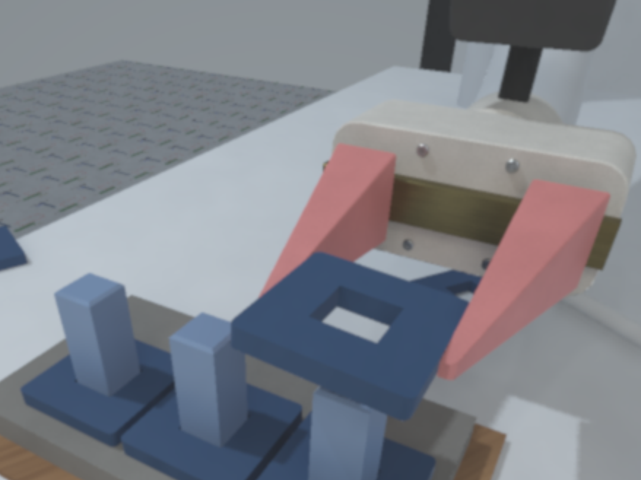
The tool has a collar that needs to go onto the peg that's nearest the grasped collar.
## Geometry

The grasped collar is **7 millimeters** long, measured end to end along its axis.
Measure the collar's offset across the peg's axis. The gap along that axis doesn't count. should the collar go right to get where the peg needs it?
yes
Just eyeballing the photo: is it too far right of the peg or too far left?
It's too far left.
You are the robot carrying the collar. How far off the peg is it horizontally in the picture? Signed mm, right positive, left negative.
-2 mm
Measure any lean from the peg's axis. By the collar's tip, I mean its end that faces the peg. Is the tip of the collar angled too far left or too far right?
Too far left
